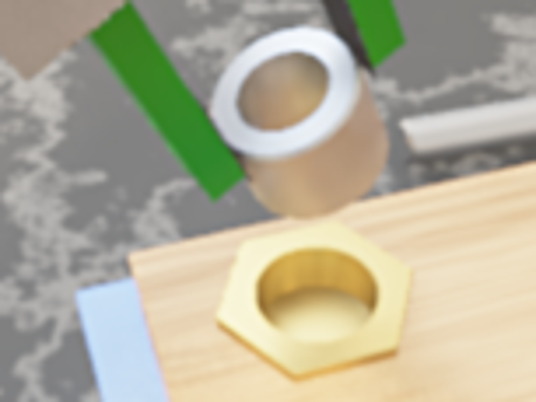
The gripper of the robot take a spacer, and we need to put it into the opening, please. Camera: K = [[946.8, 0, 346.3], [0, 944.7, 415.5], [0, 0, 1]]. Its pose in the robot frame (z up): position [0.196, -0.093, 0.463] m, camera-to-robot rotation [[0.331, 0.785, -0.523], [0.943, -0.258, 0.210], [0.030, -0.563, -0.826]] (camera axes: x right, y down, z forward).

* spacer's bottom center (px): (317,157)
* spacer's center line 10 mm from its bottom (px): (301,125)
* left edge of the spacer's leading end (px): (250,170)
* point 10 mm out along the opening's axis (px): (317,262)
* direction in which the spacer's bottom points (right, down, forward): [0.29, 0.36, 0.89]
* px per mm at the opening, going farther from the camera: 3.2
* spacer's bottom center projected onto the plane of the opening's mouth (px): (317,291)

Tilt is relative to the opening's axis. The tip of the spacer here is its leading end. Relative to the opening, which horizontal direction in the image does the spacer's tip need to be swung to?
Left

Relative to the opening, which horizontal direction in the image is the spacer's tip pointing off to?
Right

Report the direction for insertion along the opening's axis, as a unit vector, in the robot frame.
[0.00, 0.00, -1.00]

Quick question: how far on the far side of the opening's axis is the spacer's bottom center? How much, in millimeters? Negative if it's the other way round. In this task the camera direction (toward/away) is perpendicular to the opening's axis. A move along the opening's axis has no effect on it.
0.0

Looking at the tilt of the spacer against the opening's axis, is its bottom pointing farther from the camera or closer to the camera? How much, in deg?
12.0 degrees farther

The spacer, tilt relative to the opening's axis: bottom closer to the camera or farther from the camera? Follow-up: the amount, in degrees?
12.0 degrees farther

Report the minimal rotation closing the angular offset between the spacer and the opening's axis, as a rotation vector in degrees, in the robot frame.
[-21, -5, 0]
